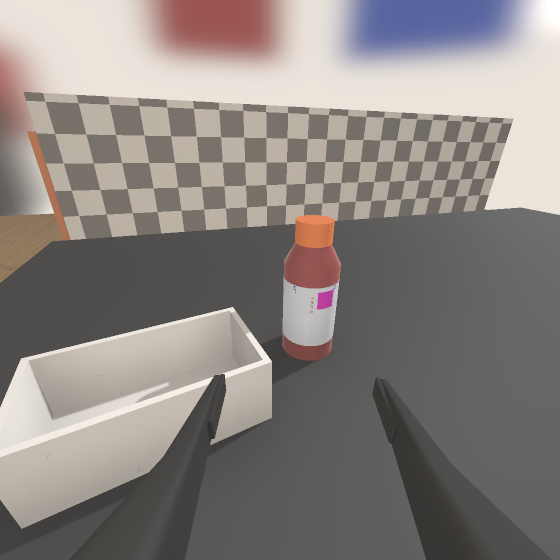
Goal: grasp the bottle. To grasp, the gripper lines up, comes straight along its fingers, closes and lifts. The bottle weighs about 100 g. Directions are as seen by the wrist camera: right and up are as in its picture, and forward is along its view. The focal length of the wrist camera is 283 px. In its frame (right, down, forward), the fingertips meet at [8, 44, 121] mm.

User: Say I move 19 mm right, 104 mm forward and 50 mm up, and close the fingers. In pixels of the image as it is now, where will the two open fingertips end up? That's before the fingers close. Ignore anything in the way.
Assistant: [274, 271] and [354, 273]

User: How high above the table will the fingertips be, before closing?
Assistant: 69 mm

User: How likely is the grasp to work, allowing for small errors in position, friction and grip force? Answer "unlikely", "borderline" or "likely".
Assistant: likely
